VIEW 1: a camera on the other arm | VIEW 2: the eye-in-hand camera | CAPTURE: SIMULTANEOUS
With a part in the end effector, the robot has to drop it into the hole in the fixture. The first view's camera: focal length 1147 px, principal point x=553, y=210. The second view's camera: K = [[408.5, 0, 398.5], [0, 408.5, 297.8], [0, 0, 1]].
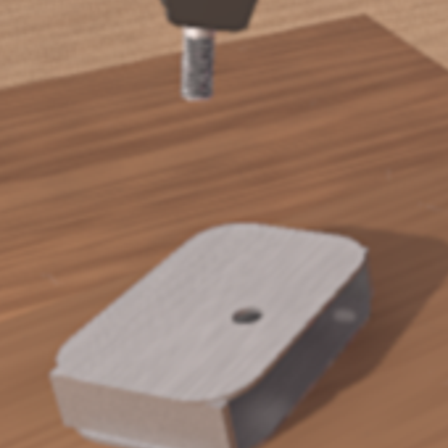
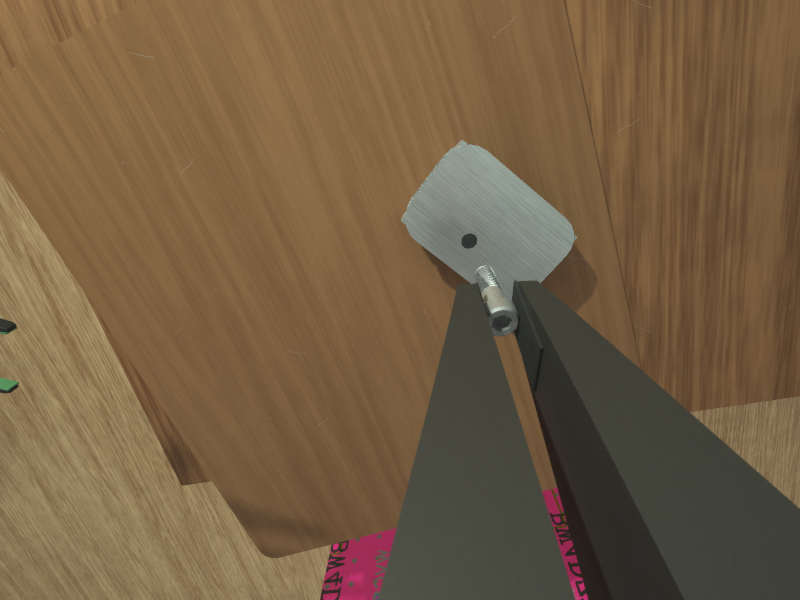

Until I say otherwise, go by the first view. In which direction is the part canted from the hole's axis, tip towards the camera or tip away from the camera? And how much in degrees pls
2° towards

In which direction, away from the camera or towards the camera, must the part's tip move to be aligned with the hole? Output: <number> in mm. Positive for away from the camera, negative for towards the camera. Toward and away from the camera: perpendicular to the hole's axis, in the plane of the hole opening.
2.7

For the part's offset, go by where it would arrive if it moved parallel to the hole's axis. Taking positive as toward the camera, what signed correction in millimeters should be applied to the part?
-2.7 mm

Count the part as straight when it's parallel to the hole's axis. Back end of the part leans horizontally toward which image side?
Right

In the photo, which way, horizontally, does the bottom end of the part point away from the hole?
Left
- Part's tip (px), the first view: x=197, y=95
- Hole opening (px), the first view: x=247, y=315
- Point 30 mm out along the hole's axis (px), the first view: x=230, y=224
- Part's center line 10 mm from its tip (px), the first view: x=198, y=58
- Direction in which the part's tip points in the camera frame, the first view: [-0.15, 0.91, 0.38]
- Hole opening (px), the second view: x=469, y=241
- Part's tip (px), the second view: x=484, y=273
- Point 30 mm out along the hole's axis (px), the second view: x=476, y=254
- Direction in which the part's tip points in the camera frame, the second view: [0.01, -0.53, 0.84]
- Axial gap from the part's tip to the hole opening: 69.5 mm
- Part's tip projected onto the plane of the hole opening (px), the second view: x=464, y=237
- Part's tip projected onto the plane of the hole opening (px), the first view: x=241, y=322
